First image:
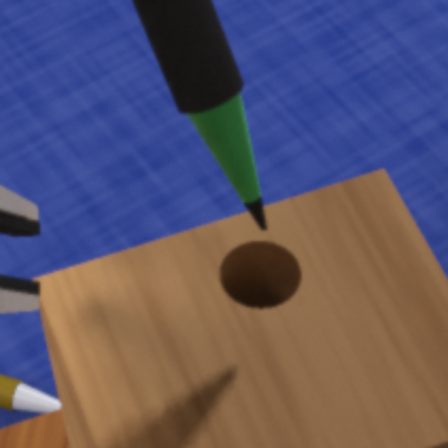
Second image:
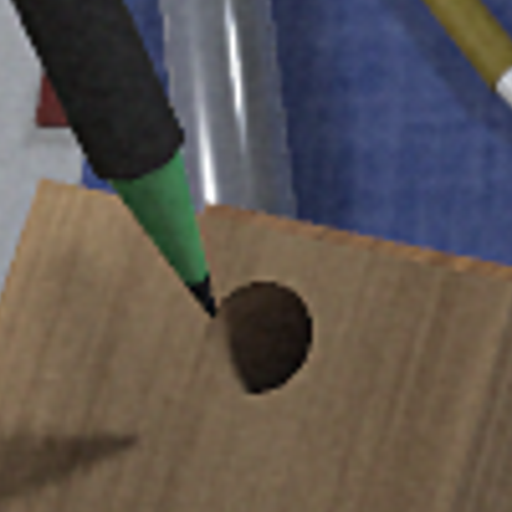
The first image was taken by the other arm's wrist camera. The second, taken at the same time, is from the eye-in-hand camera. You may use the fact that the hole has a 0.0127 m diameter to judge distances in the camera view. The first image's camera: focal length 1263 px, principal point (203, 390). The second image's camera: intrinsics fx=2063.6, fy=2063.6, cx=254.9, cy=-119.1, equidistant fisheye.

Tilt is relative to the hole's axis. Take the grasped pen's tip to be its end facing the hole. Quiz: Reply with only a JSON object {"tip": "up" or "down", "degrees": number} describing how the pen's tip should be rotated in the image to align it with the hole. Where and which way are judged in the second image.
{"tip": "up", "degrees": 33}

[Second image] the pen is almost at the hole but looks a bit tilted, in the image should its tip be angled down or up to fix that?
its tip should be angled up.

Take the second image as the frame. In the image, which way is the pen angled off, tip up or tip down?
Tip down
